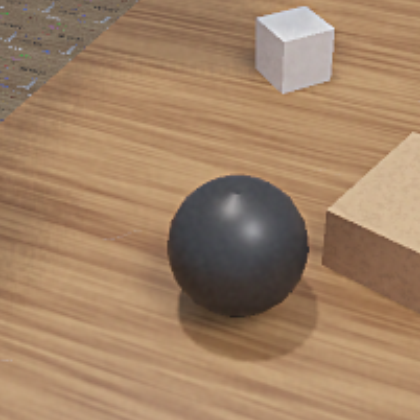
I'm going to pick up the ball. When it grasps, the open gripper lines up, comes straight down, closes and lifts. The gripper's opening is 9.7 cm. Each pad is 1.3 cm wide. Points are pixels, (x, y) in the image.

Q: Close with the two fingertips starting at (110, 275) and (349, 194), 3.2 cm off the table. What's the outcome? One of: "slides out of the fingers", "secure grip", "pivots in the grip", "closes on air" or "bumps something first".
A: secure grip
